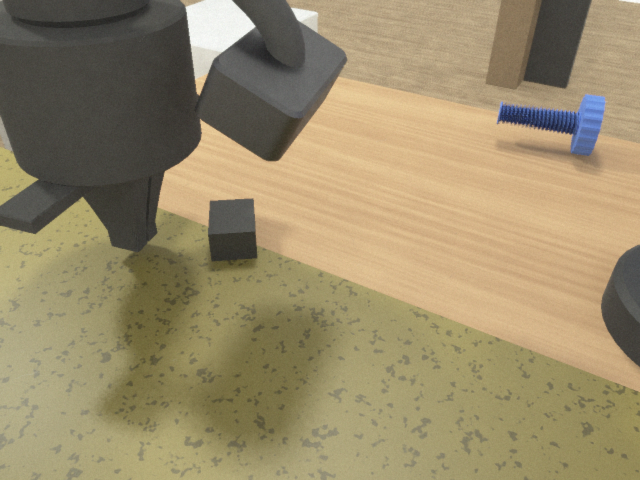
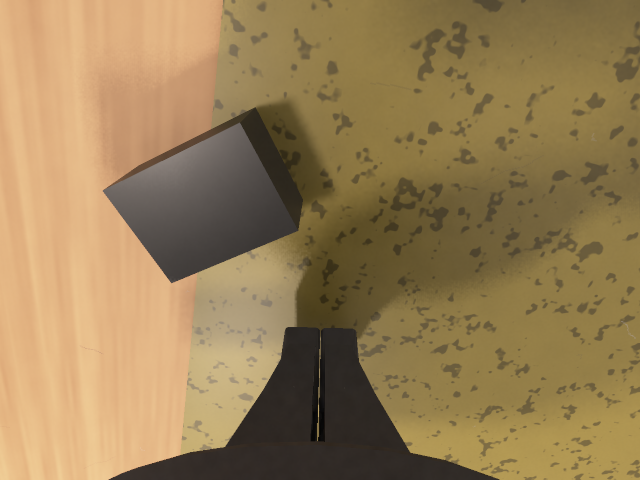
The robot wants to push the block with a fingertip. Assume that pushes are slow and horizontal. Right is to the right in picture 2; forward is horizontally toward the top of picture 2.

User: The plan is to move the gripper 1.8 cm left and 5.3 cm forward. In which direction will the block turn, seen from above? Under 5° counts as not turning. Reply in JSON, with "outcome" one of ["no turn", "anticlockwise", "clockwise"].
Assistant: {"outcome": "anticlockwise"}

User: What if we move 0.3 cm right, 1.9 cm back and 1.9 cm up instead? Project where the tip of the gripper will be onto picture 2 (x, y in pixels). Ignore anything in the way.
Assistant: [330, 464]

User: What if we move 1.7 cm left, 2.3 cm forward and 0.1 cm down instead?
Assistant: [250, 275]

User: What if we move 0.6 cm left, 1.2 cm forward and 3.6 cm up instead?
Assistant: [280, 444]

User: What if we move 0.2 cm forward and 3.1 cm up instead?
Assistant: [317, 455]

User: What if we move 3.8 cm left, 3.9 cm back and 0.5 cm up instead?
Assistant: [193, 461]
